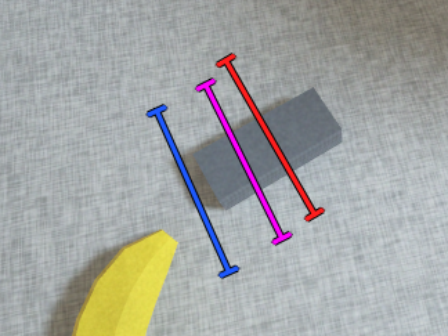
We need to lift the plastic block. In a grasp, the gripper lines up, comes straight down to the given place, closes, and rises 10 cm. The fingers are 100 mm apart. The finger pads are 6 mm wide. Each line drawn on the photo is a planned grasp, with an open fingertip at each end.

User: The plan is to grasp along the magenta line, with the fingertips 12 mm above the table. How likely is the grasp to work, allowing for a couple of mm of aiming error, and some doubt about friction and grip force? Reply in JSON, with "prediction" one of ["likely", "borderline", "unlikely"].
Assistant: {"prediction": "likely"}
